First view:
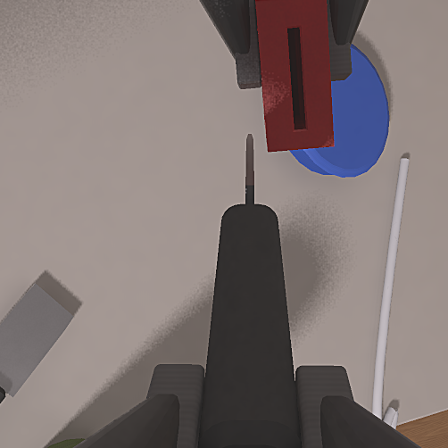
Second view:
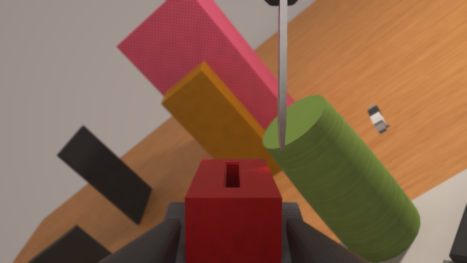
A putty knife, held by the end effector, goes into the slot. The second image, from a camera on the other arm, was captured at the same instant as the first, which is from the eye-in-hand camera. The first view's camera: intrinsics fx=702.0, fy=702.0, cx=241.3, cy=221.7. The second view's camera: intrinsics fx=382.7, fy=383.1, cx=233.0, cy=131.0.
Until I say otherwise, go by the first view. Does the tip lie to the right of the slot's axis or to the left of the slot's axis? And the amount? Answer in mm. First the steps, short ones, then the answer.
Tip at (249, 177), slot at (296, 79)
Gap along the axis ≈ 2.8 mm
Pushed straight in, it lands at (249, 175)
Its miss has a component of 46.0 px left
Scale that way ≈ 3.45 px/mm
Offset = 46.0 / 3.45 = 13.3 mm
Answer: left, 13.3 mm
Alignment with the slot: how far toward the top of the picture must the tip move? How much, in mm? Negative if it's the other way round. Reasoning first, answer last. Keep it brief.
Tip at (249, 177), slot at (296, 79)
Gap along the axis ≈ 2.8 mm
Pushed straight in, it lands at (249, 175)
Its miss has a component of 95.9 px toward the bottom of the picture
Scale that way ≈ 3.43 px/mm
Offset = 95.9 / 3.43 = 28.0 mm
Answer: 28.0
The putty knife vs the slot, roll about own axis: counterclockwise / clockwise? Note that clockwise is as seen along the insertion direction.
clockwise
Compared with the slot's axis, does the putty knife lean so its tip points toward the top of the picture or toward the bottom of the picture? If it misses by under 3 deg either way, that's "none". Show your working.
Tip at (249, 177)
50 mm back along its center line: (249, 245)
If it were straight, that would be at (248, 229)
The difference has a component of 16.5 px toward the bottom of the picture
At about 4.23 px/mm, that's 16.5 / 4.23 = 3.9 mm
Its tail end leans asin(3.9 / 50) = 4° that way, so its tip points toward the top of the picture
Answer: up
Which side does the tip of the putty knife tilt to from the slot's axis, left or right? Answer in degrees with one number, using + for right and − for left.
0
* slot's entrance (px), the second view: (232, 173)
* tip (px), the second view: (281, 146)
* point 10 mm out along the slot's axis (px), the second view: (232, 134)
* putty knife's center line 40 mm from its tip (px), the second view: (282, 23)
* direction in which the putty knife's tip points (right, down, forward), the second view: [0.00, 1.00, 0.03]
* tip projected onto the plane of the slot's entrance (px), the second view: (281, 155)
